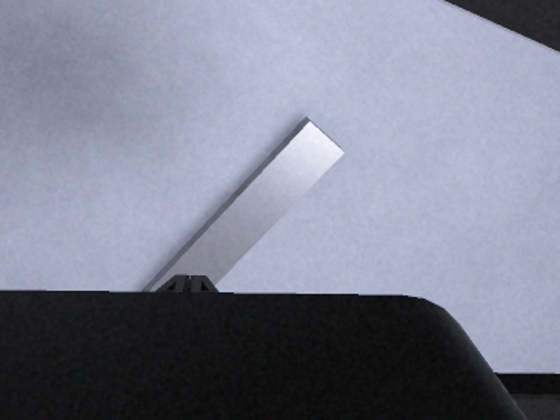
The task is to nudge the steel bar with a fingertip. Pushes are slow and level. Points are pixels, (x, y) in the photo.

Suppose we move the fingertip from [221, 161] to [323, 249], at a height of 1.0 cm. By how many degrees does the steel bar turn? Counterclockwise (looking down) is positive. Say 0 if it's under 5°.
-41
